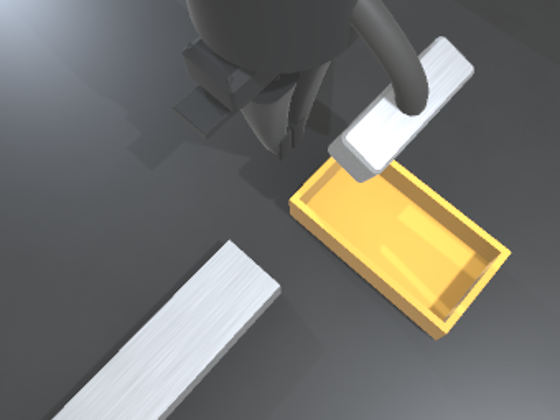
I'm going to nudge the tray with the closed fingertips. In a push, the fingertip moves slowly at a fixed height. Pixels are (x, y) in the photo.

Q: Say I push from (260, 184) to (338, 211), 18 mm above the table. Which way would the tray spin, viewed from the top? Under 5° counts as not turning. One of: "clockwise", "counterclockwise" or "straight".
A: straight

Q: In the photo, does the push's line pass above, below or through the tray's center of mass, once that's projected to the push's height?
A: Through it

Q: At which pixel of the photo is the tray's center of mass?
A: (394, 234)
